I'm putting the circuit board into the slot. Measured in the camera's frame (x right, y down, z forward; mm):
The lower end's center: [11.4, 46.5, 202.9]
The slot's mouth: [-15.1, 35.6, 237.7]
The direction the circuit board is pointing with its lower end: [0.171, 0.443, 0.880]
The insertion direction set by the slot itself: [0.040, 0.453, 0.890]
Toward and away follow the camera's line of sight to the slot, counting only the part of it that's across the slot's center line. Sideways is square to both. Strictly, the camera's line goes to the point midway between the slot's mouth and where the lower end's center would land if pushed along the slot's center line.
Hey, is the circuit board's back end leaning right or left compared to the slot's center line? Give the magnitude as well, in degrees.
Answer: Left, 7°

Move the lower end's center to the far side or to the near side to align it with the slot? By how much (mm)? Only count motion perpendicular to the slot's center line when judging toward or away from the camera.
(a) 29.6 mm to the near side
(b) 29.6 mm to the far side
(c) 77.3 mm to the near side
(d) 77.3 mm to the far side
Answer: b

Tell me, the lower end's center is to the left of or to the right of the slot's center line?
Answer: Right
